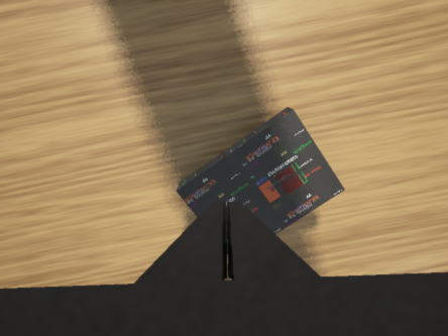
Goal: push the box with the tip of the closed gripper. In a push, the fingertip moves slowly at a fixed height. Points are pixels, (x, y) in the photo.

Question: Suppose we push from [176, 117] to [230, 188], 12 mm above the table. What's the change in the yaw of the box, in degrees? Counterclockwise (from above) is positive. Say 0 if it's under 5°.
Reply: 21
